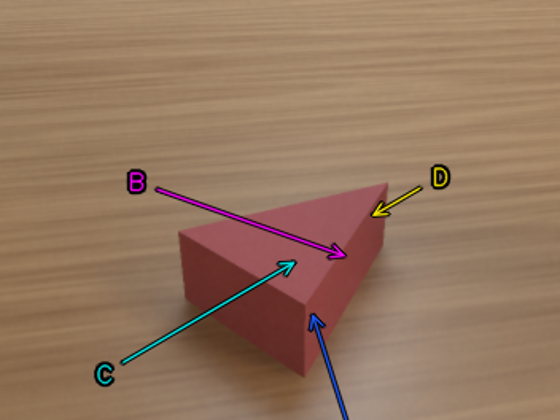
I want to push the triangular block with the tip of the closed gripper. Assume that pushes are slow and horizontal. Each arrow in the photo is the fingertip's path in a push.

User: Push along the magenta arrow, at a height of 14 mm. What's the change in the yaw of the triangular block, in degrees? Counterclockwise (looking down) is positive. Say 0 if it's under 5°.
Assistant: -32
